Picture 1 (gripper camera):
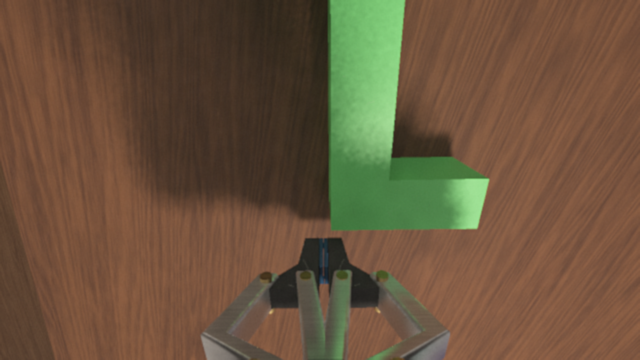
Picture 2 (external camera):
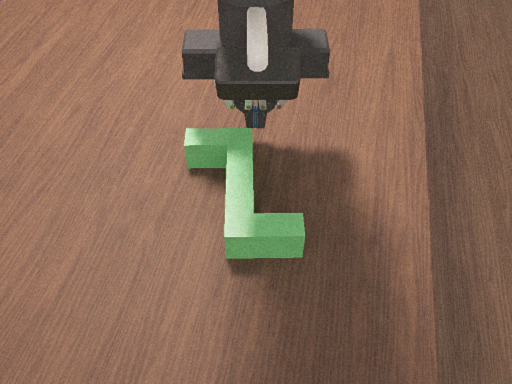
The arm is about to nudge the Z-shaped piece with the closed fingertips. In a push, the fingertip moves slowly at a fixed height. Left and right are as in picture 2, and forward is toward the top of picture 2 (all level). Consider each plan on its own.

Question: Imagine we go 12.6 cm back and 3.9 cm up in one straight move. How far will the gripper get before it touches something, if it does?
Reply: About 1.2 cm

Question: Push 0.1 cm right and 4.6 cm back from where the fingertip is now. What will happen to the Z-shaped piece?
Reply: It slides along with almost no turn.

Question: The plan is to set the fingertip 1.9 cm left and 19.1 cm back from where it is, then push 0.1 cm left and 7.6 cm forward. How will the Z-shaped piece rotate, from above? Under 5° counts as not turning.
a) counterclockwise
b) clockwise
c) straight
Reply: c

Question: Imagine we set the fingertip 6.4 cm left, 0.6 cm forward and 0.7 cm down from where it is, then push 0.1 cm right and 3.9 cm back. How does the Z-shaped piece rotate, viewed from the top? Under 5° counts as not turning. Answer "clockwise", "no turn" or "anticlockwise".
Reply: anticlockwise

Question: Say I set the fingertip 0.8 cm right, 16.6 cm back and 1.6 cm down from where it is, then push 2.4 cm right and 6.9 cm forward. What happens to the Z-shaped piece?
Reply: It slides, and turns counterclockwise by about 20° (seen from above).

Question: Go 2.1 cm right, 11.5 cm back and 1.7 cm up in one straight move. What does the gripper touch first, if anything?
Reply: The Z-shaped piece

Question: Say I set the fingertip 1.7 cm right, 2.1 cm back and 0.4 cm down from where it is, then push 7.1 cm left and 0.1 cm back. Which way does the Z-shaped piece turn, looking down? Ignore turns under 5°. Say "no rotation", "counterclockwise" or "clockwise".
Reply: counterclockwise

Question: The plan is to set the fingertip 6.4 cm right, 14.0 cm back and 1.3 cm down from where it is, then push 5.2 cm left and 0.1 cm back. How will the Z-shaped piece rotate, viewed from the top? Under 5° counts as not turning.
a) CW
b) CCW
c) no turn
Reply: a

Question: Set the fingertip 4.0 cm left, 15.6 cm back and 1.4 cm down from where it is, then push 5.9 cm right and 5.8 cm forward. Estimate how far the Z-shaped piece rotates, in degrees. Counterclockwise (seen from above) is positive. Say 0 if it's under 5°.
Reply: 34

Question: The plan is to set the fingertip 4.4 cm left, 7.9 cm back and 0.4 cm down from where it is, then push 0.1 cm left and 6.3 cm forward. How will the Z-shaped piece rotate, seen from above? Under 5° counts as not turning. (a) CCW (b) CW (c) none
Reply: b

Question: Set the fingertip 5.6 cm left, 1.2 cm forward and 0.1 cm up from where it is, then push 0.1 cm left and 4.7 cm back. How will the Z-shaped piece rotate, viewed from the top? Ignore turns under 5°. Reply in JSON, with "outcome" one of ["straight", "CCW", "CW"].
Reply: {"outcome": "CCW"}

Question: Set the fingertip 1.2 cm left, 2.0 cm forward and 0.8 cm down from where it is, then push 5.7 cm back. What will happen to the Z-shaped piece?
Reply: It slides along with almost no turn.
